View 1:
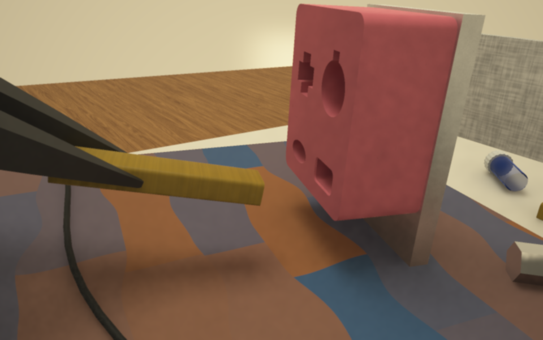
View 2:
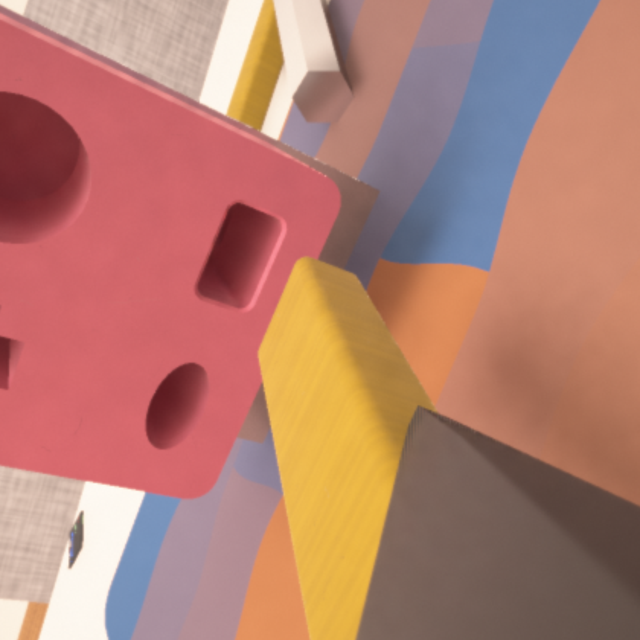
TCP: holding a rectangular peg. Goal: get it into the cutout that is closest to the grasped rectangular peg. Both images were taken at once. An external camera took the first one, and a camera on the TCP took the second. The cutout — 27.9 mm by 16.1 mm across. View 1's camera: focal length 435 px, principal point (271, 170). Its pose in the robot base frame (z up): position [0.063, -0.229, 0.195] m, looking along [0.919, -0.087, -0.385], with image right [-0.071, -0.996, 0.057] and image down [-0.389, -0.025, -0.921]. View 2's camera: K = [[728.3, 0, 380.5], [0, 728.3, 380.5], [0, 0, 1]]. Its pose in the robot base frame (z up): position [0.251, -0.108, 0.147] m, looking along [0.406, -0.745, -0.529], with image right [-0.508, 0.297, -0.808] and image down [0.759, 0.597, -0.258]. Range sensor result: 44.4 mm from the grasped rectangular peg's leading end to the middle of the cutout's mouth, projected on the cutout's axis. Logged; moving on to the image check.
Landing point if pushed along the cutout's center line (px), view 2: (257, 263)
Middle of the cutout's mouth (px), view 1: (322, 175)

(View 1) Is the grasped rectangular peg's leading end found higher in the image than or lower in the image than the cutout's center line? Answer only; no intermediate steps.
Lower

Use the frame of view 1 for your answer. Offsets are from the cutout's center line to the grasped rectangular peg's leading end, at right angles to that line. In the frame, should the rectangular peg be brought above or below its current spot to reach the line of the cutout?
Above
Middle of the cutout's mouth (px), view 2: (240, 258)

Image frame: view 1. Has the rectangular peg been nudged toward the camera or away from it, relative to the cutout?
Away from it

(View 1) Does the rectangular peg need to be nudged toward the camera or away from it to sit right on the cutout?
Toward it
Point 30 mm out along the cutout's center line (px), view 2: (271, 293)
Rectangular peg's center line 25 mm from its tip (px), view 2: (325, 366)
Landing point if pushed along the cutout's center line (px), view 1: (322, 182)
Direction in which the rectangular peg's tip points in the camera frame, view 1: [0.96, 0.13, 0.26]
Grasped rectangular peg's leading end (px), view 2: (308, 319)

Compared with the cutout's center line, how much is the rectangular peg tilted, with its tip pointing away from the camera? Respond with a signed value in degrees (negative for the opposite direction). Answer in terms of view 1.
0
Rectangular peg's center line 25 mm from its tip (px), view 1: (220, 182)
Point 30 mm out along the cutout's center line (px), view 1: (280, 178)
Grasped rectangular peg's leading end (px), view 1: (258, 187)
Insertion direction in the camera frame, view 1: [0.96, -0.06, 0.28]
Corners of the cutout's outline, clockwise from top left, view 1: (316, 157), (332, 173), (329, 195), (314, 178)

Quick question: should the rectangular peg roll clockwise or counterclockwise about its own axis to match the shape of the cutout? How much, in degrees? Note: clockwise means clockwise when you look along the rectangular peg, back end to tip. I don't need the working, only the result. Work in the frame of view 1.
3° clockwise

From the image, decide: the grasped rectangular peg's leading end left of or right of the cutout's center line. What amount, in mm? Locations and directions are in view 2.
5 mm right

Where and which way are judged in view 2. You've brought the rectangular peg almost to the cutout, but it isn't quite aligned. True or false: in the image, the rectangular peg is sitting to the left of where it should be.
False

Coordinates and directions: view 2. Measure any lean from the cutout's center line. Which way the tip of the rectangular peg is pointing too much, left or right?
It points too much to the right.

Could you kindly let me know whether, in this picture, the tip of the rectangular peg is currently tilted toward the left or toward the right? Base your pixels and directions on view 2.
The tip is tilted toward the right.
